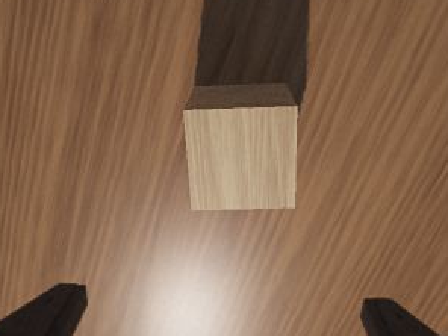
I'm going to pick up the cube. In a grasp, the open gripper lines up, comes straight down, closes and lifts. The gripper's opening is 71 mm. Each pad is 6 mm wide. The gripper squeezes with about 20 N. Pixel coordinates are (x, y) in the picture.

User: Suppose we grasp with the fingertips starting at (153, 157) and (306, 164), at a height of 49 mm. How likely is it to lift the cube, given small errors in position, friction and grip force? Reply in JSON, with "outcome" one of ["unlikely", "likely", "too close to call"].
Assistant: {"outcome": "too close to call"}
